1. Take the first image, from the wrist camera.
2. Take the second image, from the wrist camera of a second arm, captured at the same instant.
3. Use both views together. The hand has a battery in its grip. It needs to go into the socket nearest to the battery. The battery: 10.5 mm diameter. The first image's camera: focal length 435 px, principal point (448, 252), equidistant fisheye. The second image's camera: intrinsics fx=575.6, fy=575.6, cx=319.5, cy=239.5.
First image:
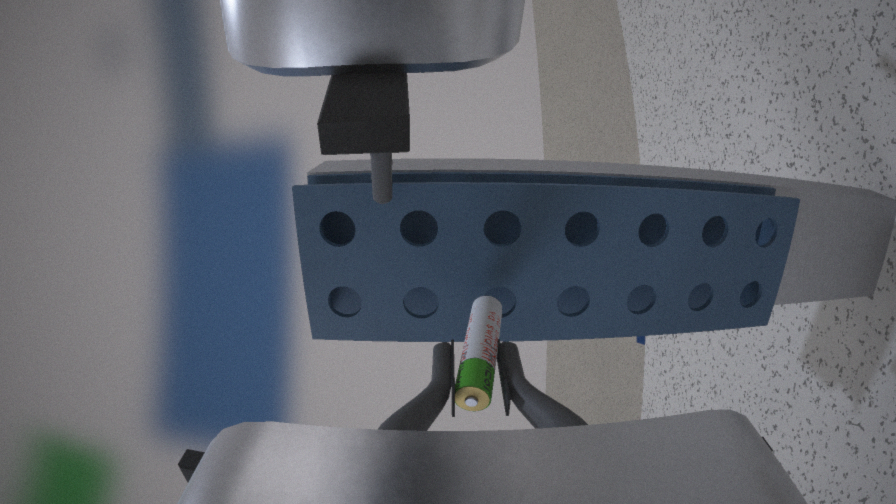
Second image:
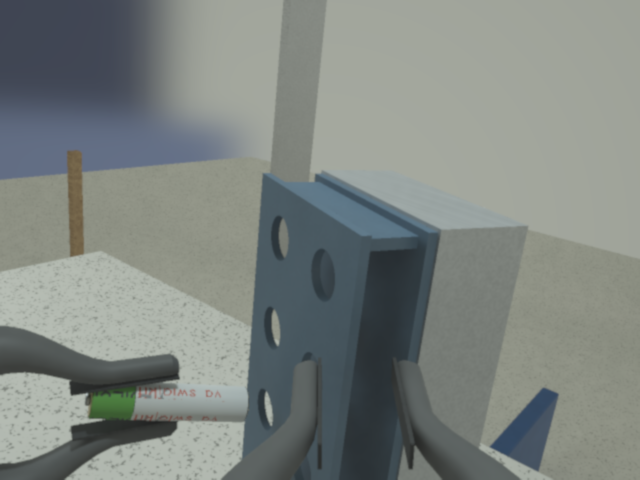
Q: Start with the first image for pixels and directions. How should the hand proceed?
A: Tilt the battery's back end 11° right and 4° toward the camera, pivoting on its tip. Move the battery 4.4 mm right and 3.5 mm away from the camera. Then guide it straight in.

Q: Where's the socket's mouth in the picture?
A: (498, 302)

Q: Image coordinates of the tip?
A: (487, 307)

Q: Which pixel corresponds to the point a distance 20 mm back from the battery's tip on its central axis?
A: (481, 343)

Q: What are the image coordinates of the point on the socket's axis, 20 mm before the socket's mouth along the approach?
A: (505, 331)

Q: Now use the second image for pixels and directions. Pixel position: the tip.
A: (244, 404)

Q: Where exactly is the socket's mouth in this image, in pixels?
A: (264, 409)

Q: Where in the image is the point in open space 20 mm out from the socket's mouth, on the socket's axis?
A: (202, 420)

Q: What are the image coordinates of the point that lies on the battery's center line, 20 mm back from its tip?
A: (178, 402)

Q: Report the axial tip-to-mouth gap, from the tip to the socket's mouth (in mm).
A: 8.0

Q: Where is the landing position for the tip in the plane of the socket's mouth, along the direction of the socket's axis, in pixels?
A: (268, 400)

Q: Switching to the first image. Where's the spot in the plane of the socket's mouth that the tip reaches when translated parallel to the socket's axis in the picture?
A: (485, 297)
